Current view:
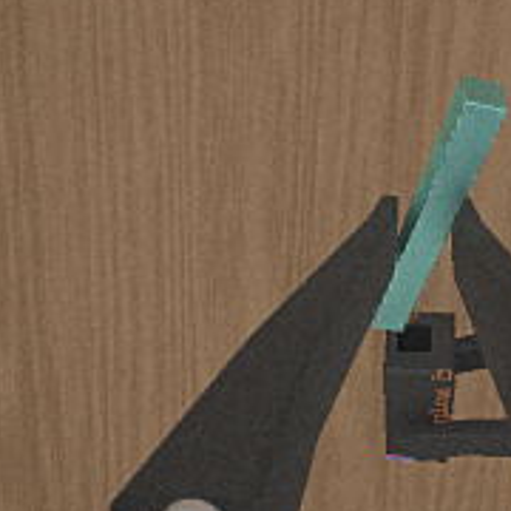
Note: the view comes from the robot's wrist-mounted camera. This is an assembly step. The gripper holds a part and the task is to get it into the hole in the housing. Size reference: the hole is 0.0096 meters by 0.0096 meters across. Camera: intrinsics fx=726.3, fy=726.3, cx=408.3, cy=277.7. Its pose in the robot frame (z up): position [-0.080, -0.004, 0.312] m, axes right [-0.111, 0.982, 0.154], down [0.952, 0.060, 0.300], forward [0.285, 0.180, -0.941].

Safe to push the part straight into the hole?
Not yet. Tilt the part's tail end 15.6° to the left, pivoting on its tip. Turn it 4.6° clockwise, as seen from its tail end. Move the part 7.7 mm to the right. Then guide it straight in.

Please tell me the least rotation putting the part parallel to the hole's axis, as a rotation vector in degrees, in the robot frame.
[8, -1, 13]

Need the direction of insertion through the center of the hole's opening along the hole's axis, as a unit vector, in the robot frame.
[0.83, 0.17, -0.53]

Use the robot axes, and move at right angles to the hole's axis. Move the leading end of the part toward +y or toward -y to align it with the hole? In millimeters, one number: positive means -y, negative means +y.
-7.6

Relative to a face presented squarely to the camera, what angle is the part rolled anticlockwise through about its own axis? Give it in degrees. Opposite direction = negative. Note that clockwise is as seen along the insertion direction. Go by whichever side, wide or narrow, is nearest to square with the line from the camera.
+20.0

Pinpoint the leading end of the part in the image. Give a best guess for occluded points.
[386, 316]

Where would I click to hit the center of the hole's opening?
[414, 338]

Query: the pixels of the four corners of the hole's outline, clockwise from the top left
[398, 324], [431, 325], [430, 352], [396, 351]

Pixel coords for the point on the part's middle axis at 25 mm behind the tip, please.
[412, 258]

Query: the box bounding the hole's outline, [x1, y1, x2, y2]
[396, 324, 431, 352]

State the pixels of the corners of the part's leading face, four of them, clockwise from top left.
[370, 301], [402, 305], [403, 332], [371, 328]

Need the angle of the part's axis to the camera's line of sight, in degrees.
39.1°

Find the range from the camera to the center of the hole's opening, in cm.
21.0 cm

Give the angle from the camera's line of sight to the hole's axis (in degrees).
35.4°

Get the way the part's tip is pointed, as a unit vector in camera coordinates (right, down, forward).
[-0.27, 0.62, 0.74]

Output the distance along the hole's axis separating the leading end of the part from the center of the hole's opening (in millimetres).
10.8 mm

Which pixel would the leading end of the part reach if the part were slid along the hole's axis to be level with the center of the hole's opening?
[387, 339]

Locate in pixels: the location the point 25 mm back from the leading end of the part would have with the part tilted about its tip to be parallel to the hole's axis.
[385, 256]
